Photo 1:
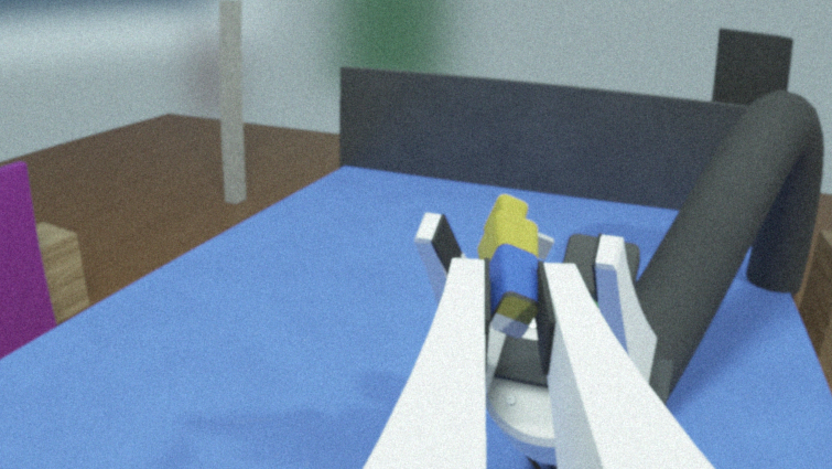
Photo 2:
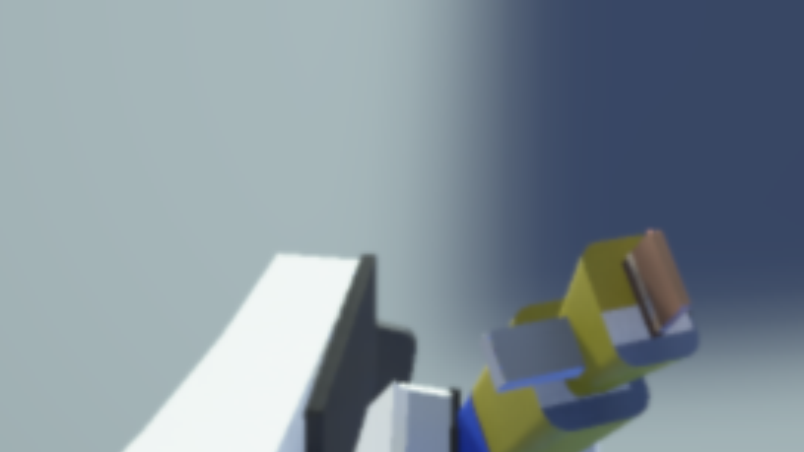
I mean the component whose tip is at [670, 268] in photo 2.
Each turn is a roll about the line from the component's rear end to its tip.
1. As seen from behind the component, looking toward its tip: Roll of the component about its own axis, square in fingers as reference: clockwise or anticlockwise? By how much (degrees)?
clockwise, 20.7 degrees
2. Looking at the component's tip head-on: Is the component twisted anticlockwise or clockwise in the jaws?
anticlockwise
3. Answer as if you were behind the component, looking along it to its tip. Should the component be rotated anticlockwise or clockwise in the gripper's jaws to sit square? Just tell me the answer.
anticlockwise
